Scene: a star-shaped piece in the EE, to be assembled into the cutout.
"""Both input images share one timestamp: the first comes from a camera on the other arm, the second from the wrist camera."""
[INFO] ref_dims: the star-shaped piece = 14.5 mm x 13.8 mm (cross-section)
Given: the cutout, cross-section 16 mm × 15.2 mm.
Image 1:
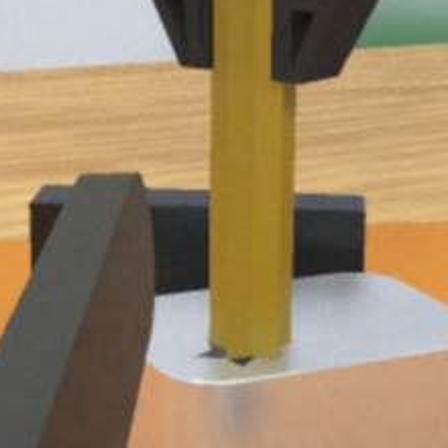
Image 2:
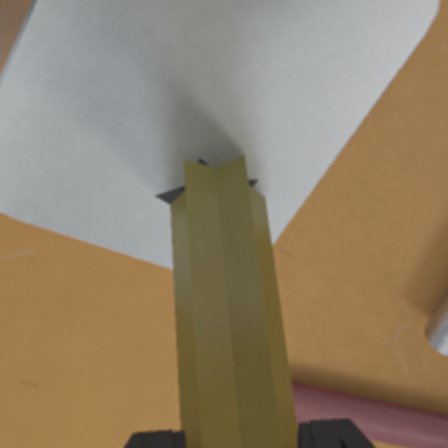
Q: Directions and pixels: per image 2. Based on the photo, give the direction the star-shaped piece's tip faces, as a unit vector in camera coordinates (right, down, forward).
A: [-0.07, -0.73, 0.68]
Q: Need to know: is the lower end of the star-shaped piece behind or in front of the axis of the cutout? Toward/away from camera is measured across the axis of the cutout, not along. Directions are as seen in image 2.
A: In front
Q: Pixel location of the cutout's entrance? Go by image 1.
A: (237, 350)
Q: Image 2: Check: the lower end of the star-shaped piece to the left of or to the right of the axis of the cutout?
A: Right
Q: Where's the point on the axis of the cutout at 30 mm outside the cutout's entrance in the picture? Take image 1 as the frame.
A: (239, 185)
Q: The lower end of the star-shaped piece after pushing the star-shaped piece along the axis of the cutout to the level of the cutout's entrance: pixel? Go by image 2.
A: (216, 188)
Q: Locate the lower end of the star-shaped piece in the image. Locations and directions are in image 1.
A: (250, 347)
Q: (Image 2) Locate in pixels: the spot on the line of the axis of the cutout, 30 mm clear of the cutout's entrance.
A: (222, 350)
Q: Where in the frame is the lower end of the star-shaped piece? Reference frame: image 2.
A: (216, 189)
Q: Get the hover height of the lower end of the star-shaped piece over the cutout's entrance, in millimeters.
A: 0.1
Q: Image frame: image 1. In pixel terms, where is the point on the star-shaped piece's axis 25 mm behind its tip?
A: (252, 212)
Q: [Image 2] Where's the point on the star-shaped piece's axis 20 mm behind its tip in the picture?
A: (225, 285)
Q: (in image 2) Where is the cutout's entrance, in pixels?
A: (209, 200)
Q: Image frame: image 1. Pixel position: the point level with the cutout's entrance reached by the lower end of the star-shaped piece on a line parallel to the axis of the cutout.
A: (250, 348)
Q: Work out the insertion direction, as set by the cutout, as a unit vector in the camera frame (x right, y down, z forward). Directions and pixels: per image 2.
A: [-0.07, -0.73, 0.68]
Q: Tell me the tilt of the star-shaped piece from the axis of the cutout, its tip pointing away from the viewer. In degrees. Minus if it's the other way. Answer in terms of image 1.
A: 0
